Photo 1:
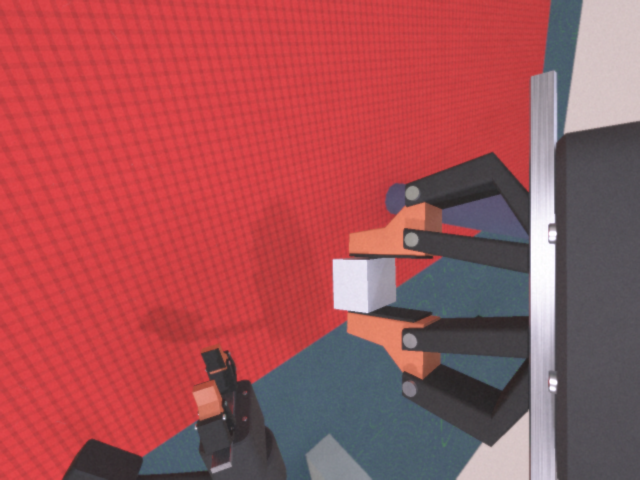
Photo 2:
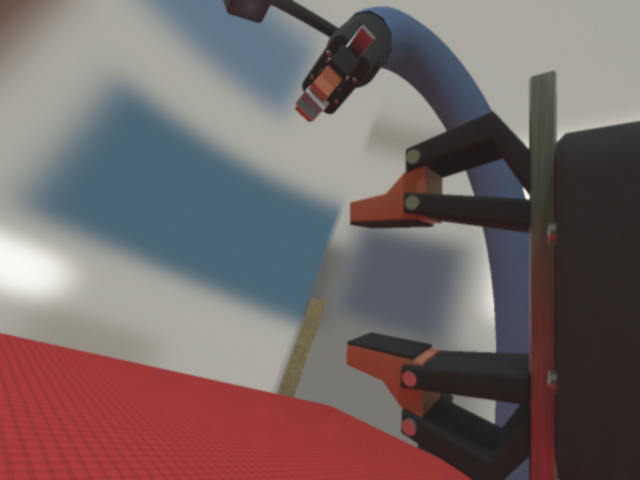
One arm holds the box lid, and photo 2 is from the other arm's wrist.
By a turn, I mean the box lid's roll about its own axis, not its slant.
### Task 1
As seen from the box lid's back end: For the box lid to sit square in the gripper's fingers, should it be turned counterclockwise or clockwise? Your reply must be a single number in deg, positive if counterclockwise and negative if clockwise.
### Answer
-3
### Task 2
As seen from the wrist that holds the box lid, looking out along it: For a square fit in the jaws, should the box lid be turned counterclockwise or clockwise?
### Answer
clockwise
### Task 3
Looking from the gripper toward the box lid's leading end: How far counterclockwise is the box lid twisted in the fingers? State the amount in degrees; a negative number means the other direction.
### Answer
3
